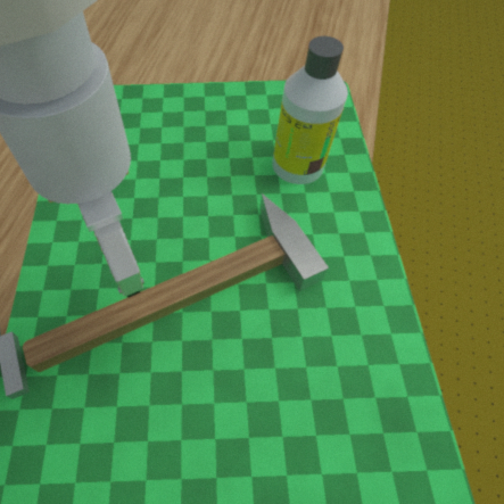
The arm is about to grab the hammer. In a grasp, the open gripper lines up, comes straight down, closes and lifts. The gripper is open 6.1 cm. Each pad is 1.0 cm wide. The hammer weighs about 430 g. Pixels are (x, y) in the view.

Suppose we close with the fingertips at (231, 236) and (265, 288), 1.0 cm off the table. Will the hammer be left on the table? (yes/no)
no
